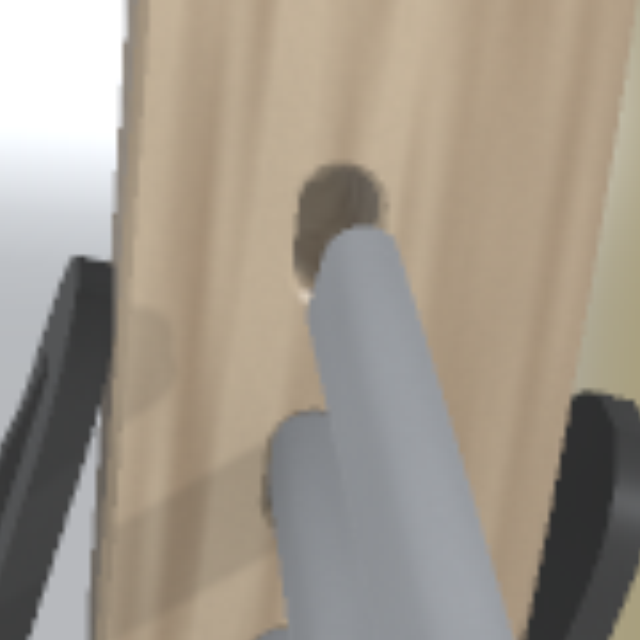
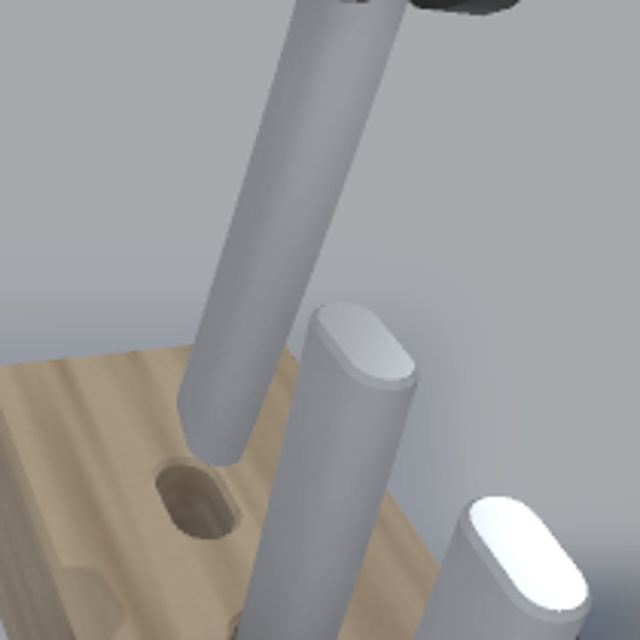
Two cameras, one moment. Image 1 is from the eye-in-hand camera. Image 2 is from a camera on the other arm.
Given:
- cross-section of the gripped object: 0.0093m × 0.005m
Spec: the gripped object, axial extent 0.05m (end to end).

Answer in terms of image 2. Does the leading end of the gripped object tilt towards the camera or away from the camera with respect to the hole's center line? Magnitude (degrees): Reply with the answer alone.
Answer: away, 6 deg

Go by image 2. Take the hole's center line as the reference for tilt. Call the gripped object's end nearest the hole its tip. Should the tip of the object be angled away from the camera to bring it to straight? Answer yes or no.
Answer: no

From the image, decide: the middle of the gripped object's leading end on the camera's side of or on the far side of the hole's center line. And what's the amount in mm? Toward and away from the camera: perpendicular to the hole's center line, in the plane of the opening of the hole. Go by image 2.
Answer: far side, 0.3 mm

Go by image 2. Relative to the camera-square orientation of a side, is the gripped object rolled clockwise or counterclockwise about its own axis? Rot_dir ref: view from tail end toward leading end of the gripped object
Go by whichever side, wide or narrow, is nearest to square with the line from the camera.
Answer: counterclockwise

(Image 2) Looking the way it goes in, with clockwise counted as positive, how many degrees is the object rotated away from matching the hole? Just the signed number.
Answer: +8

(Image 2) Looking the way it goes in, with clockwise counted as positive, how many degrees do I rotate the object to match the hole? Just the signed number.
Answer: -8
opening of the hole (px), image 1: (336, 236)
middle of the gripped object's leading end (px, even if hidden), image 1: (351, 281)
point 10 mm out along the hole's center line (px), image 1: (352, 302)
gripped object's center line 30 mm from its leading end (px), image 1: (433, 600)
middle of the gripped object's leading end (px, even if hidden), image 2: (208, 428)
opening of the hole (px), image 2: (195, 496)
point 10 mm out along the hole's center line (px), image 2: (211, 405)
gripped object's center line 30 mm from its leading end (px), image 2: (311, 123)
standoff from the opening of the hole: 7.4 mm
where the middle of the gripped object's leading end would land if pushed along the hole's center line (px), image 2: (196, 494)
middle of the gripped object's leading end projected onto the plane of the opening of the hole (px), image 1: (339, 234)
